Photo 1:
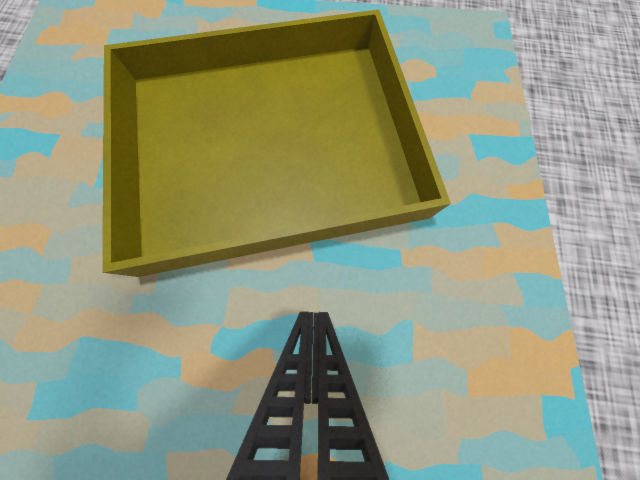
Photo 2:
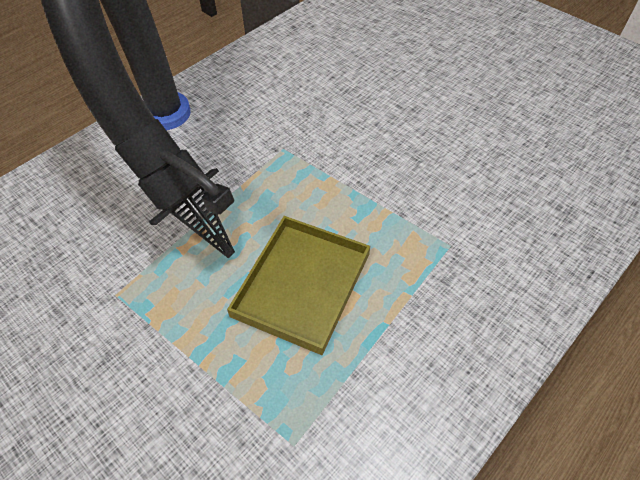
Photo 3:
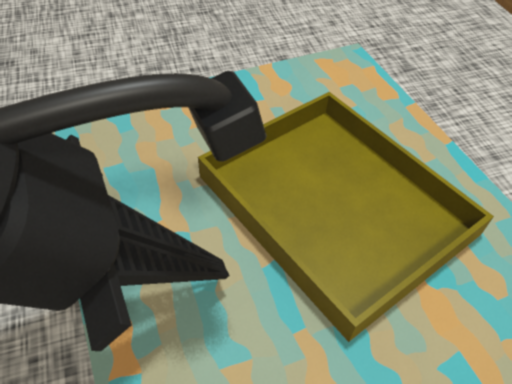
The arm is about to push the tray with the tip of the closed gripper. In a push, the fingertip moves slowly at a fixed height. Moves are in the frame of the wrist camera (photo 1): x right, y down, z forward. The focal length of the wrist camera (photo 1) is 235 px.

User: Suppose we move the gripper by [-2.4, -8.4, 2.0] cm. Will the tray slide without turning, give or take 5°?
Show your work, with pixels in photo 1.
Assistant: The push goes from [313, 314] to [272, 156].
In photo 1, it goes mostly up.
The center of mass is at [269, 138]. Projected to the push's height, it's at [265, 124].
The push's line passes through the center of mass.
Pushing up, through the center of mass, slides it with almost no turn.
Answer: Yes.

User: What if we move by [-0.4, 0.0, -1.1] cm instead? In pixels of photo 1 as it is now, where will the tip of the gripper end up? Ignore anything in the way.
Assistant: [304, 322]

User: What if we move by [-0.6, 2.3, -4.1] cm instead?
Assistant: [289, 431]

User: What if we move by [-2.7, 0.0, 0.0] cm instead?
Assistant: [257, 314]

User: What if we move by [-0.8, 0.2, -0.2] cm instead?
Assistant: [296, 319]

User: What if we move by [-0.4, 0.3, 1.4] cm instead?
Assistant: [306, 311]
